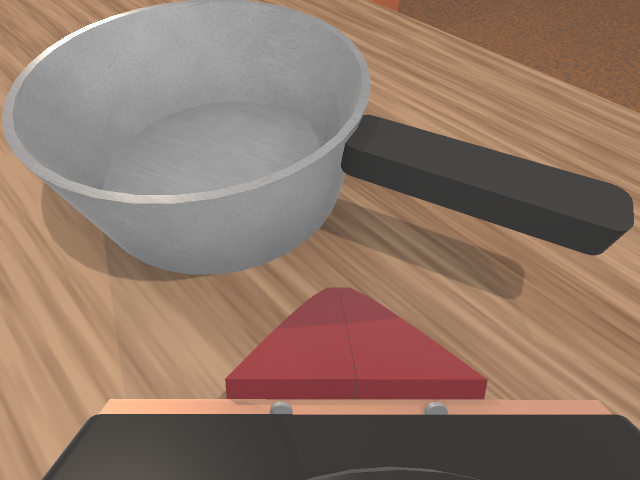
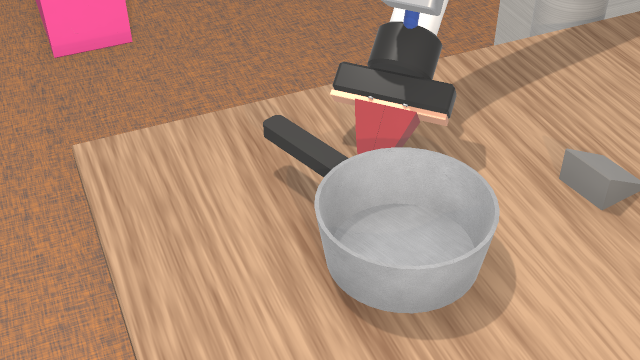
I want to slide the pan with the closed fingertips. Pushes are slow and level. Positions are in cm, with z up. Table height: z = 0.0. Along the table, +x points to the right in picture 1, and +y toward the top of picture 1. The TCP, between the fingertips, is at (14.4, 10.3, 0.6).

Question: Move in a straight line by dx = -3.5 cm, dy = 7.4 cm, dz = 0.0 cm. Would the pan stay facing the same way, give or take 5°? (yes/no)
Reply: no

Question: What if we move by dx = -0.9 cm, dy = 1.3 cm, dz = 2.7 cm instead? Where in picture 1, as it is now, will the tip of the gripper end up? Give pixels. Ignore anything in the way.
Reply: (316, 234)

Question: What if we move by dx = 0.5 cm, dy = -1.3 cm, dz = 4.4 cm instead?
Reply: (363, 272)

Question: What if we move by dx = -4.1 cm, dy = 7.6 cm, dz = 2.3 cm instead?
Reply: (252, 135)

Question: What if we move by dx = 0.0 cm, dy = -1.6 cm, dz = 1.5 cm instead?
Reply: (341, 321)

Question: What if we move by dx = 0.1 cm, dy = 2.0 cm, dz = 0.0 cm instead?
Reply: (338, 258)
